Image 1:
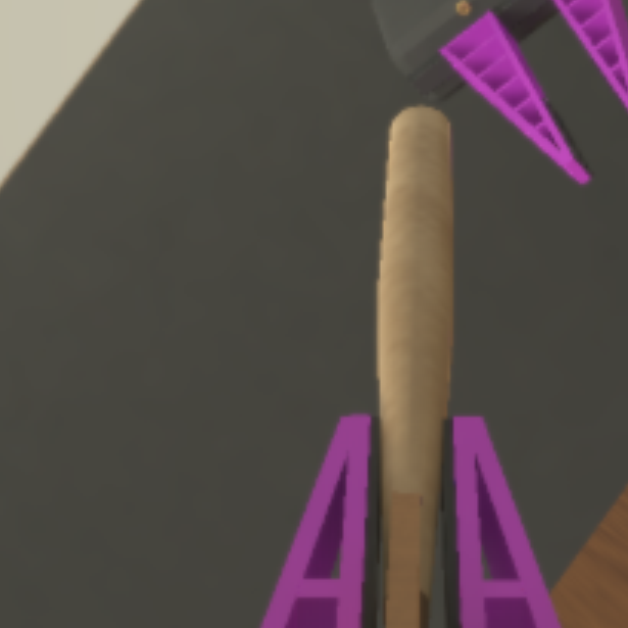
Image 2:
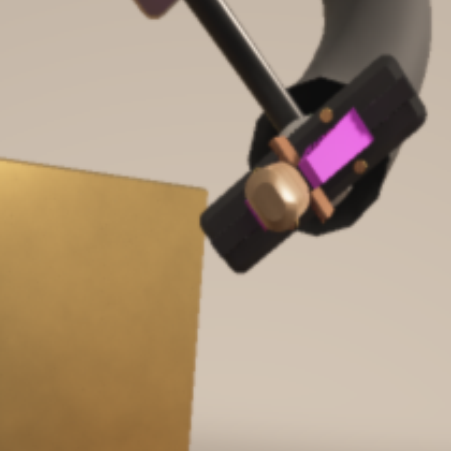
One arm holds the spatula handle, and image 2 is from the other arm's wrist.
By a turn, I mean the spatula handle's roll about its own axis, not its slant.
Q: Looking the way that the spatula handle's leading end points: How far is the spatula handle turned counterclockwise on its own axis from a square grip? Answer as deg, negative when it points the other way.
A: 0

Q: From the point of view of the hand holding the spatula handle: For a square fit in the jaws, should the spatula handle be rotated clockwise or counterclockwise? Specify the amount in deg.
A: 0 degrees

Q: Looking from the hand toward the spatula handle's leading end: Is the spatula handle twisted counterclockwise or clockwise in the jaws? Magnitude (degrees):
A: 0 degrees
